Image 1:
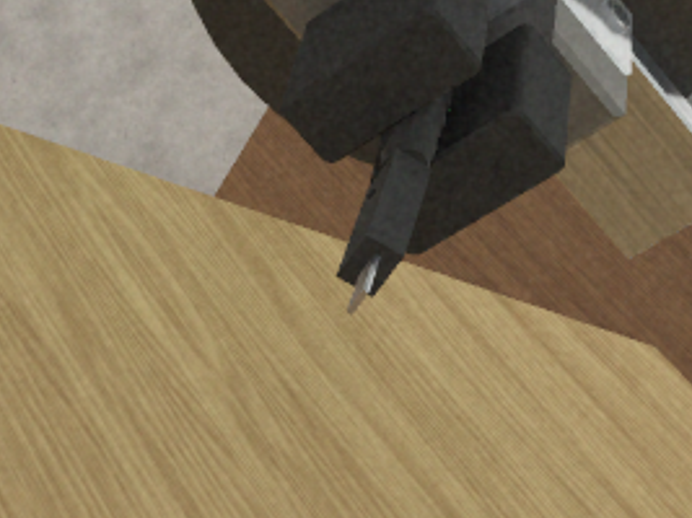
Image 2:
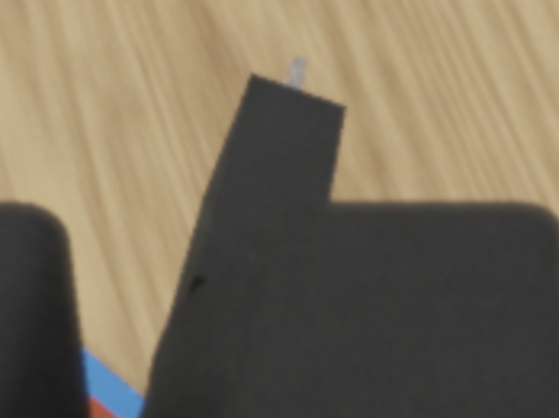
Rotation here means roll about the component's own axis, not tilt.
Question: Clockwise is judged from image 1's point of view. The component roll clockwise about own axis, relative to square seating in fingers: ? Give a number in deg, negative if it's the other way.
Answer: -22

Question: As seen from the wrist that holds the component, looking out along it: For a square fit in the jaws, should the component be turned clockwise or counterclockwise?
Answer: counterclockwise

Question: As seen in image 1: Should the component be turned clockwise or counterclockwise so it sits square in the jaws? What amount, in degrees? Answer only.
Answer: clockwise, 22°

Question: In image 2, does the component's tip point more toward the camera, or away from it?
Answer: away

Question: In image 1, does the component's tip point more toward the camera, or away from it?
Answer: toward
